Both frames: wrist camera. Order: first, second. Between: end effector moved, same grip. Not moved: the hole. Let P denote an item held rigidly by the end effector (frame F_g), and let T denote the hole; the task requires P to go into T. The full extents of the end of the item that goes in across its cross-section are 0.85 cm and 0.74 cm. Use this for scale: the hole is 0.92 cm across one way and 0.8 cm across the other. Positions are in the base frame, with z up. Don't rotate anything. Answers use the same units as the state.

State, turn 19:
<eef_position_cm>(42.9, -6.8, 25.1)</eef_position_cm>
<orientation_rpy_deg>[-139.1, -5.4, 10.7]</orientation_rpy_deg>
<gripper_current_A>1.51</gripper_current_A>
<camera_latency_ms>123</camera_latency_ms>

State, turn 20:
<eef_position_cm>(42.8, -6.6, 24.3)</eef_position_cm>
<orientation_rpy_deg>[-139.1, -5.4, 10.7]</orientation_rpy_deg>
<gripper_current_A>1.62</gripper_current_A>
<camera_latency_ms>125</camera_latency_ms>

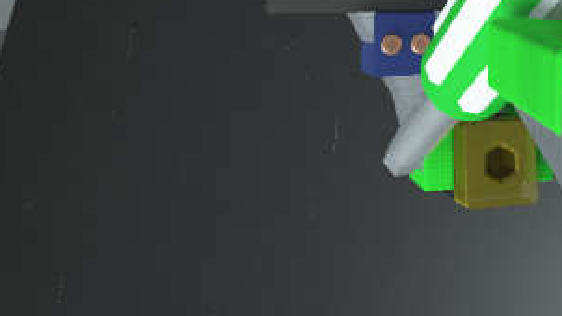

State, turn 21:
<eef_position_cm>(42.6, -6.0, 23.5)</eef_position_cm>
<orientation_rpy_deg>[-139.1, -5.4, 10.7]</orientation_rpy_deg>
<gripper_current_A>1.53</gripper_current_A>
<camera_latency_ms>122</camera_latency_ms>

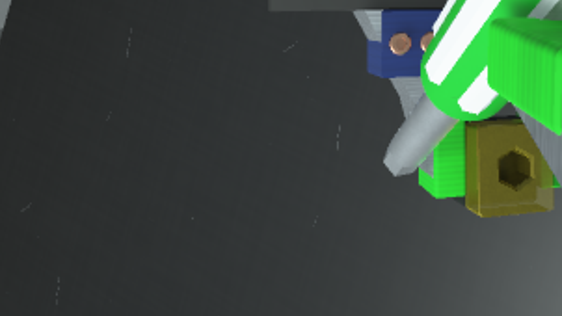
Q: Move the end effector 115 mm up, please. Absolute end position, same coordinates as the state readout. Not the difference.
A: (42.6, -6.0, 35.0)
